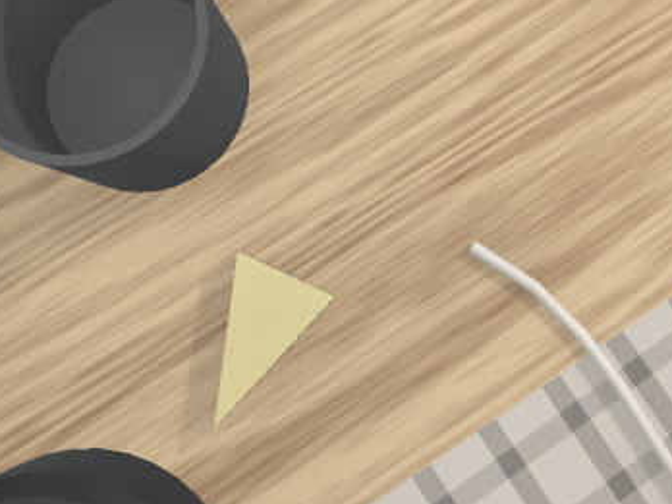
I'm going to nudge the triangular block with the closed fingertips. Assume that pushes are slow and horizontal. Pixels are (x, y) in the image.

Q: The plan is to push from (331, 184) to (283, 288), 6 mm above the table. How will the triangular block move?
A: It slides along with almost no turn.
